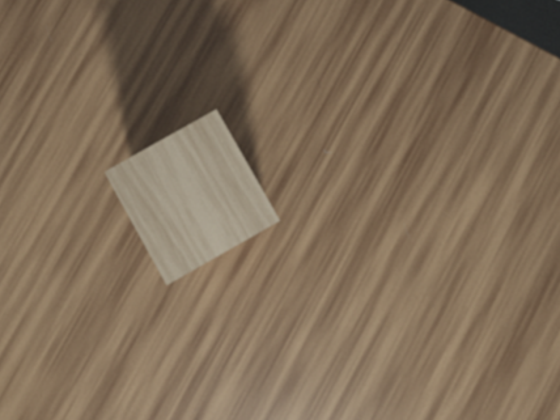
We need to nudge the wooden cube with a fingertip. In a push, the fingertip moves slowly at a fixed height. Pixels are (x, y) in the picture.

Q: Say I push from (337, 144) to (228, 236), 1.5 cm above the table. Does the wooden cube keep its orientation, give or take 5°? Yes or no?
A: No
